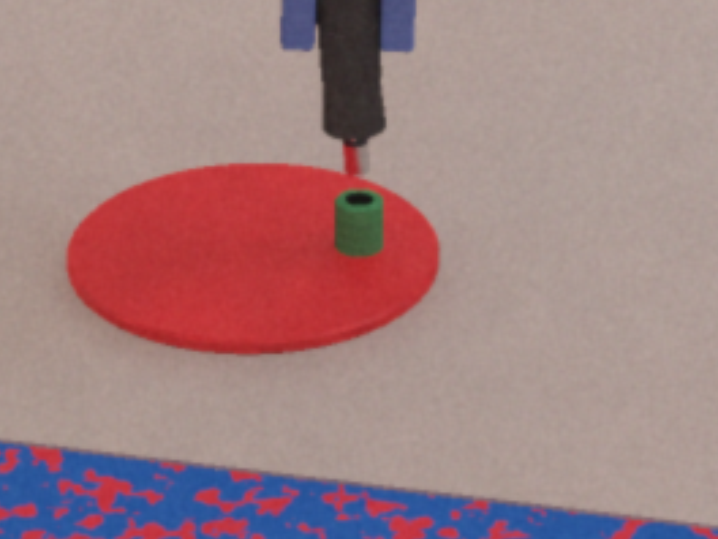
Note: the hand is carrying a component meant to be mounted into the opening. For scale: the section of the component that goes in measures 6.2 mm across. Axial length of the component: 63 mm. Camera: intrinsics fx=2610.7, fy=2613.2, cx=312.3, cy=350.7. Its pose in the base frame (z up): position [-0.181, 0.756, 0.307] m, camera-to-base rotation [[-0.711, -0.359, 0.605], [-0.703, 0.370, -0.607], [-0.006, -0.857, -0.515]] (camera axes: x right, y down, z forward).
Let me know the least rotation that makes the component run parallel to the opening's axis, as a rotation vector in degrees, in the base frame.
[3, -2, 0]

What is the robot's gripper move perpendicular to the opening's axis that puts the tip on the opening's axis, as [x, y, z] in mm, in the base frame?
[0.6, -1.4, 0.0]

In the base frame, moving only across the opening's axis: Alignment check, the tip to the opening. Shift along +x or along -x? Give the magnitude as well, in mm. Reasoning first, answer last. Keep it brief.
Move right ≈ 0.5 mm, along [-0.72, -0.69, 0.00]
Move to the far side ≈ 1.5 mm, along [0.69, -0.72, 0.00]
x: 0.5 × -0.72 + 1.5 × 0.69 = 0.7 mm
Final answer: +x, 0.7 mm

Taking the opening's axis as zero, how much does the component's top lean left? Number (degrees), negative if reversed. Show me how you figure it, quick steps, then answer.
Tip at x=357, y=170
30 mm back along its center line: x=350, y=54
If it were straight, that would be at x=357, y=54
The difference has a component of 7.5 px left
At about 4.34 px/mm, that's 7.5 / 4.34 = 1.7 mm
Its top leans asin(1.7 / 30) = 3° that way, so its tip points right
Final answer: 3

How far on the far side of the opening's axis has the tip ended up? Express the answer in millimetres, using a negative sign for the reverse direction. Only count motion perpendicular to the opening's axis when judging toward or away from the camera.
-1.5

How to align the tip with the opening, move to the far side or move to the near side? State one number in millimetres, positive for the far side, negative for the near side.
1.5

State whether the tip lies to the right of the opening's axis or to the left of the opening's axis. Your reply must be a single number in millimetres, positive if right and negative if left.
-0.5

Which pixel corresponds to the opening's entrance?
x=359, y=199

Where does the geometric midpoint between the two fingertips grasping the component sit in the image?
x=346, y=40

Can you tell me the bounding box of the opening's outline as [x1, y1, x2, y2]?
[344, 192, 374, 206]

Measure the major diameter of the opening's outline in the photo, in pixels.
29 px

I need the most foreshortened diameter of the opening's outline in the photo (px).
14 px

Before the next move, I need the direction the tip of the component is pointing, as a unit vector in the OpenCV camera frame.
[0.06, 0.85, 0.52]

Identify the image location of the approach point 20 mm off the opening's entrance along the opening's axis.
x=359, y=123

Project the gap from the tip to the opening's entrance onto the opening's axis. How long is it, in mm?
8.4 mm

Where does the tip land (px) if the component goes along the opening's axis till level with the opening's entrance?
x=357, y=202

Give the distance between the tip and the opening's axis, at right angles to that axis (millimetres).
1.6 mm
